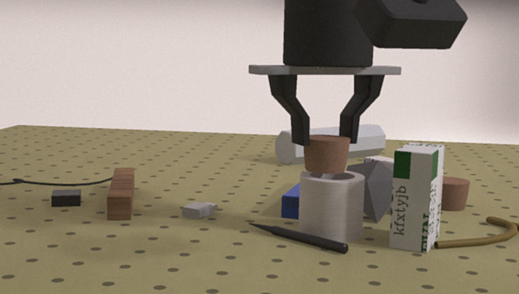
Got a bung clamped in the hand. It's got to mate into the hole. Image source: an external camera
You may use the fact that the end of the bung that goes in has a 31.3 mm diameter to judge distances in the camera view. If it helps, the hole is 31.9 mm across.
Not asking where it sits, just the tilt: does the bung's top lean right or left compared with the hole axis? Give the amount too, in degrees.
1 degree right
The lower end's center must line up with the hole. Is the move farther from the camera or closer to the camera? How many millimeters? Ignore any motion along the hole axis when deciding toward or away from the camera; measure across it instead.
Unclear from this view: probably between 3.0 mm closer and 12.0 mm farther. I'd look again from closer, or from another side.
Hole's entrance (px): (332, 175)
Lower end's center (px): (325, 170)
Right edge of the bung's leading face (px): (344, 171)
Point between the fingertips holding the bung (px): (324, 143)
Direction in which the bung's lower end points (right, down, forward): [-0.03, 0.99, 0.15]
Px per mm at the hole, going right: 1.4
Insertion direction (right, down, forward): [-0.02, 0.99, 0.15]
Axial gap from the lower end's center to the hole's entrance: 3.5 mm
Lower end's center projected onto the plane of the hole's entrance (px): (324, 175)
